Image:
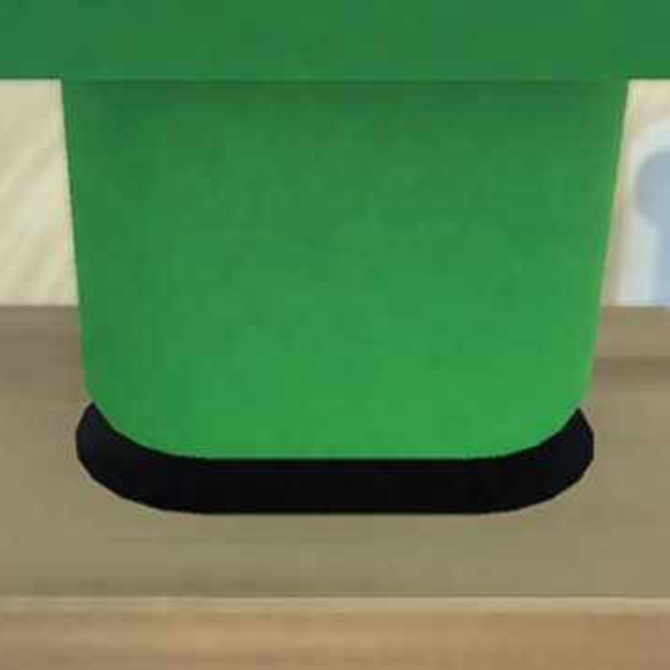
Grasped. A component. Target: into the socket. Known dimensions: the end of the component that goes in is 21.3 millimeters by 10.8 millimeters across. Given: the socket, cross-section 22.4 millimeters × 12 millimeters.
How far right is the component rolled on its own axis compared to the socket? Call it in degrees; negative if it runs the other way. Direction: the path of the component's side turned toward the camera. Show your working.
Across its tip, its midline runs from (100, 389) to (570, 389)
Matched to the socket, that would run from (100, 389) to (570, 389)
So it's rolled about 0°
=> 0
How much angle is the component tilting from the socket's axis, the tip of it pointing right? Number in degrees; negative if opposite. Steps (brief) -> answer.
Tip at (335, 389)
10 mm back along its center line: (340, 170)
If it were straight, that would be at (340, 170)
The difference has a component of 0.0 px right
At about 25.77 px/mm, that's 0.0 / 25.77 = 0.0 mm
Its tail end leans asin(0.0 / 10) = 0° that way
=> 0
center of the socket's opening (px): (334, 432)
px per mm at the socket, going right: 23.1
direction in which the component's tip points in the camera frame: [0.00, 0.80, 0.60]
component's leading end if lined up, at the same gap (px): (335, 389)
